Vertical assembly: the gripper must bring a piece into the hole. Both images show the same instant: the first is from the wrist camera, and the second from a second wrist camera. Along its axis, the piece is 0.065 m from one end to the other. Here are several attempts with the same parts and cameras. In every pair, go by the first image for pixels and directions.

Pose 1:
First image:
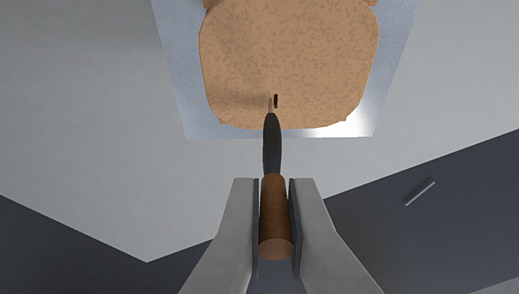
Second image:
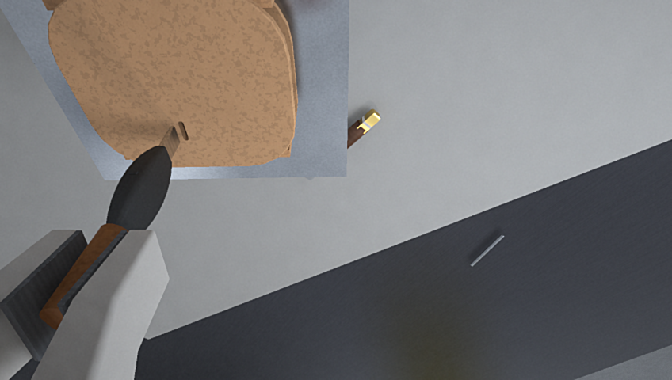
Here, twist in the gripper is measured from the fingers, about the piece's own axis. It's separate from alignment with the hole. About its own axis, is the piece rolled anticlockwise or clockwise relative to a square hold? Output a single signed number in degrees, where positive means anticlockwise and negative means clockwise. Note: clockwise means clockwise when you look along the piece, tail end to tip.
0.0
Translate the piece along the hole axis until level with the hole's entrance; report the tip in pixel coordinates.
[270, 102]

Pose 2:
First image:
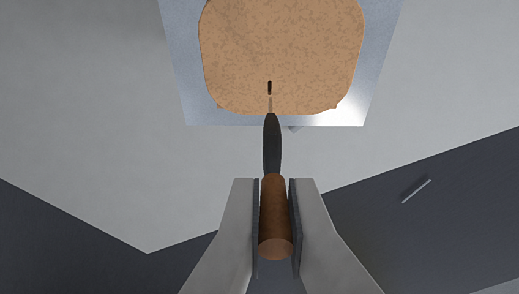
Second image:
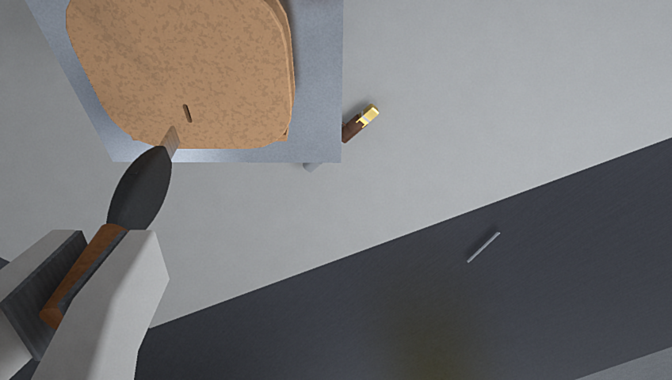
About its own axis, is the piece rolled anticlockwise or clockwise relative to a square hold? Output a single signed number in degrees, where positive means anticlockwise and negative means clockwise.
0.0
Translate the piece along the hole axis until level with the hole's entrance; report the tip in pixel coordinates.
[269, 87]
